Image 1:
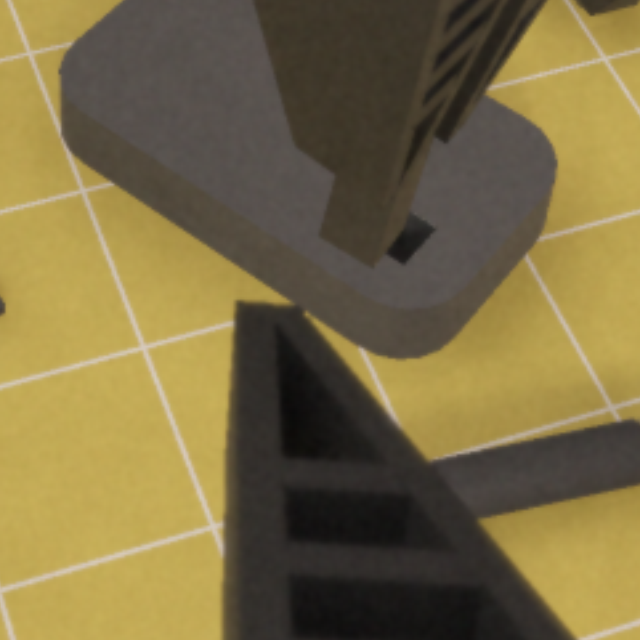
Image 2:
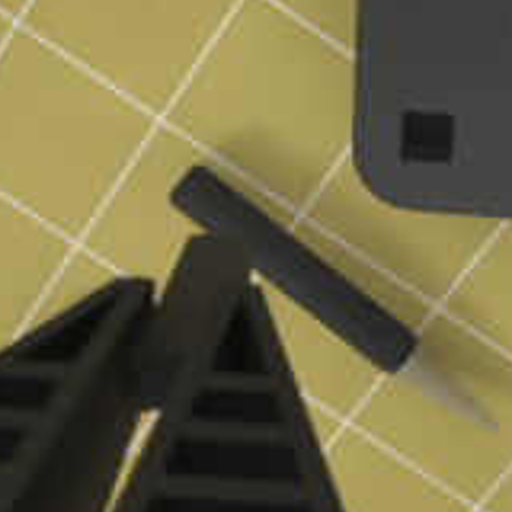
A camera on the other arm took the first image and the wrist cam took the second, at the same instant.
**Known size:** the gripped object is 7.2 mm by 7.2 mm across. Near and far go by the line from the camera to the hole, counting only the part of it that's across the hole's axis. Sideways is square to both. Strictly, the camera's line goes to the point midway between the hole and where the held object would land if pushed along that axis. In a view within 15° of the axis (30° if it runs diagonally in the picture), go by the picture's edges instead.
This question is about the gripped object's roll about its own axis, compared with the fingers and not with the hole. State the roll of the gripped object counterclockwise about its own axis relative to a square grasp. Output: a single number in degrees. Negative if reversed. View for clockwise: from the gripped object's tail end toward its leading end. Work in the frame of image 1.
6
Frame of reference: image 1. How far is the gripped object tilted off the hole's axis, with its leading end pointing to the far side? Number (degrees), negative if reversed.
0
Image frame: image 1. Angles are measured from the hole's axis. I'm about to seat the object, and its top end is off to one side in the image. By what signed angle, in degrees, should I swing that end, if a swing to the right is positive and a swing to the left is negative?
-6°
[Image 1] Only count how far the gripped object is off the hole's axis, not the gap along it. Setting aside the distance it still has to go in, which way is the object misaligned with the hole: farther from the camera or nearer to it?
Nearer
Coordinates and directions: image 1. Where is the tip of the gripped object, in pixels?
(361, 232)
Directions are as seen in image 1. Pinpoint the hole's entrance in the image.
(396, 230)
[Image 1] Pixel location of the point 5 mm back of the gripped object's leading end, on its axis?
(369, 205)
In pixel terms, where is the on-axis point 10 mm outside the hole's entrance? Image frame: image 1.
(403, 182)
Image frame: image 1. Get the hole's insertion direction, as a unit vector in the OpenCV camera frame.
[-0.01, 0.72, 0.69]
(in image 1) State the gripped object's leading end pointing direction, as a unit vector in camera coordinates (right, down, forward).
[-0.11, 0.70, 0.70]
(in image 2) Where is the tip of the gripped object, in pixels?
(221, 258)
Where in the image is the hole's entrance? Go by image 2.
(427, 137)
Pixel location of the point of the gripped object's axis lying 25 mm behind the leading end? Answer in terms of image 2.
(173, 376)
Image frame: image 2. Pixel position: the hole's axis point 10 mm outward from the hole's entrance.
(420, 161)
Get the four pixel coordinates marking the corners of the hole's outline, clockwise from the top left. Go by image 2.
(402, 111), (454, 114), (451, 164), (400, 160)
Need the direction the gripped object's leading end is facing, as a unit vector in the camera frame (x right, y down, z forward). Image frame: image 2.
[0.04, -0.36, 0.93]
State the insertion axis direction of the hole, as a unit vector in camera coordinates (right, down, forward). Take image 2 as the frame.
[0.09, -0.27, 0.96]
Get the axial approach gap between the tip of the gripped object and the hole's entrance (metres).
0.0296 m
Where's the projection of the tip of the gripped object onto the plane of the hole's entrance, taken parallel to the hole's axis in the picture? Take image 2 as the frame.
(271, 174)
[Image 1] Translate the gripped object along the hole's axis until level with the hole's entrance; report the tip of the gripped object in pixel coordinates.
(341, 379)
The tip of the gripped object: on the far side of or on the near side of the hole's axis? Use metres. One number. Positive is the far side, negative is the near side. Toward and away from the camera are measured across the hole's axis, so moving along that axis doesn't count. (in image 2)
0.0155
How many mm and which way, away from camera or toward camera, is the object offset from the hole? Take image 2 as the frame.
15.5 mm away from the camera.
